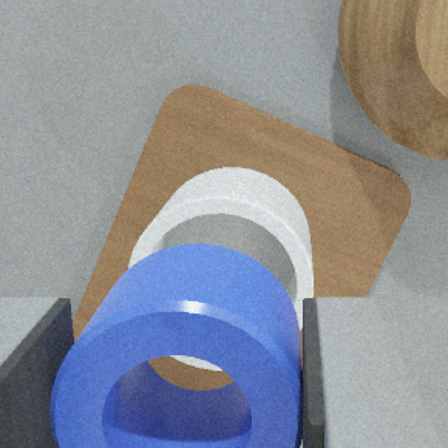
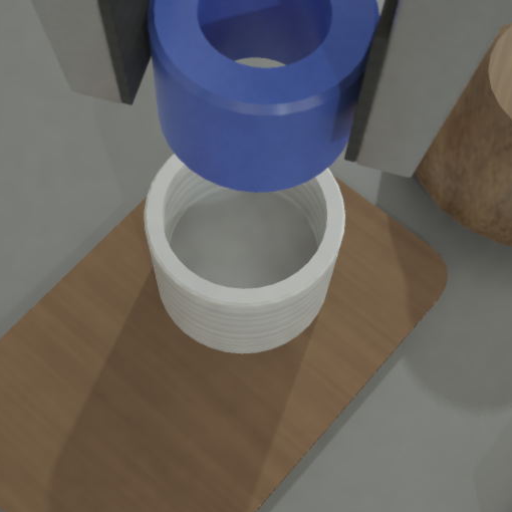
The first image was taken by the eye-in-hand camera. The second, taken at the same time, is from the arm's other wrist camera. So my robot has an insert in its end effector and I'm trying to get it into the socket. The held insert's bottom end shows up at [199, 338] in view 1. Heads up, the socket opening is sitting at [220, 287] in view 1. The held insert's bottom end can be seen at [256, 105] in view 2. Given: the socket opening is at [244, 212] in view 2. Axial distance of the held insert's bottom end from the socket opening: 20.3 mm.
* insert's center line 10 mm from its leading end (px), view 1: [185, 391]
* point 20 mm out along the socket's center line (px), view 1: [198, 360]
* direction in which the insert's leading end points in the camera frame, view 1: [-0.03, -0.20, 0.98]
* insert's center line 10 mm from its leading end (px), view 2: [261, 45]
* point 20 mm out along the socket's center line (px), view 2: [246, 126]
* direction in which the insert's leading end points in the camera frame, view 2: [-0.02, 0.30, 0.95]
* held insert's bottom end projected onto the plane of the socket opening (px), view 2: [252, 195]
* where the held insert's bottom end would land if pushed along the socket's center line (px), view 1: [221, 269]
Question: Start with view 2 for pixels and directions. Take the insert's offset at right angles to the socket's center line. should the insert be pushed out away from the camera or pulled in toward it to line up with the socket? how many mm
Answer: pulled in toward the camera, 2.8 mm
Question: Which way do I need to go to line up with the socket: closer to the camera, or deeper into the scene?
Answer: Closer to the camera.
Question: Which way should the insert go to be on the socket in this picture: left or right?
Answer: left
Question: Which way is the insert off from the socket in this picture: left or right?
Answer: right
